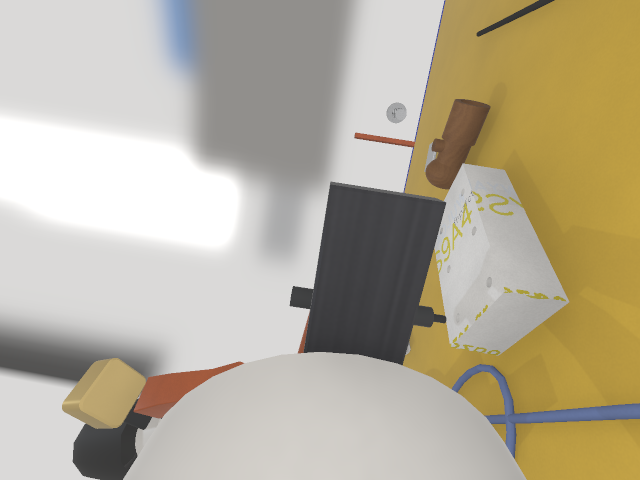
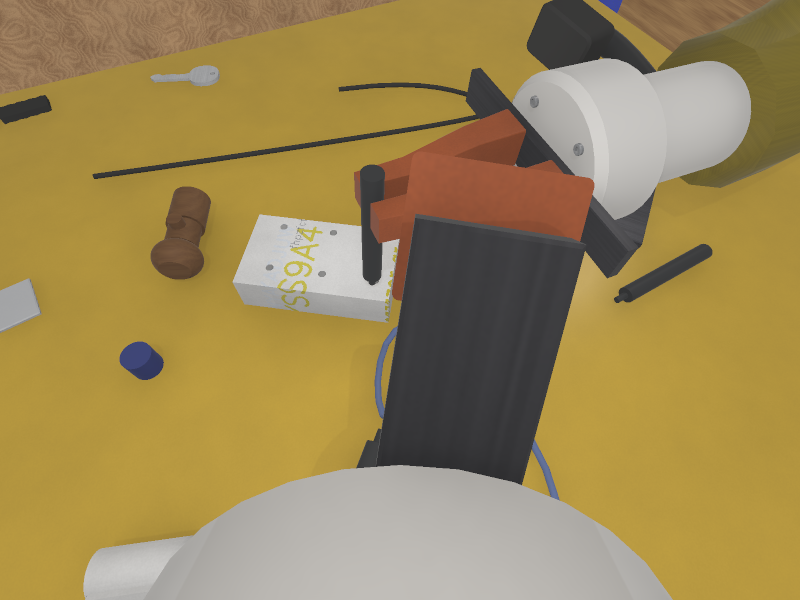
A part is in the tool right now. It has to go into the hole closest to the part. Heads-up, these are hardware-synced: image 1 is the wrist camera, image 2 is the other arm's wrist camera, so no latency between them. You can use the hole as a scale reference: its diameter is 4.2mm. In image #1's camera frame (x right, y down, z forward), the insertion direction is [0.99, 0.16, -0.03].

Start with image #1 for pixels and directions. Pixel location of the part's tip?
[444, 319]
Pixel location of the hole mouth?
[457, 318]
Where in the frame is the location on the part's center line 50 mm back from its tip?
[342, 303]
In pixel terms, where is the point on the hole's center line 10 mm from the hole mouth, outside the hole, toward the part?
[436, 314]
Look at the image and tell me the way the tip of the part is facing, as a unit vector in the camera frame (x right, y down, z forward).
[0.99, 0.15, 0.01]
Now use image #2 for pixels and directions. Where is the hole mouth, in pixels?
[375, 280]
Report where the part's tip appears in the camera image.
[372, 282]
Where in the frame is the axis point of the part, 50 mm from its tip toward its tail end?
[372, 217]
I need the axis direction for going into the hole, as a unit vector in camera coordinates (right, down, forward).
[-0.02, 0.52, 0.85]
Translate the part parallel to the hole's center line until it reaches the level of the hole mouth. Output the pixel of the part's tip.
[372, 287]
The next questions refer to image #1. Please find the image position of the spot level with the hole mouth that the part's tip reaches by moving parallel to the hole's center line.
[453, 321]
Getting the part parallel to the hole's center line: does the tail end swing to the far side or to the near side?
Far side
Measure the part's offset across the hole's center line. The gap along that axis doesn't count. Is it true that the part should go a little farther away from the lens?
No
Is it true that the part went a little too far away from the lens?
Yes
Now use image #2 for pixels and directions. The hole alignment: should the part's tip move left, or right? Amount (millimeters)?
Right, 2 mm
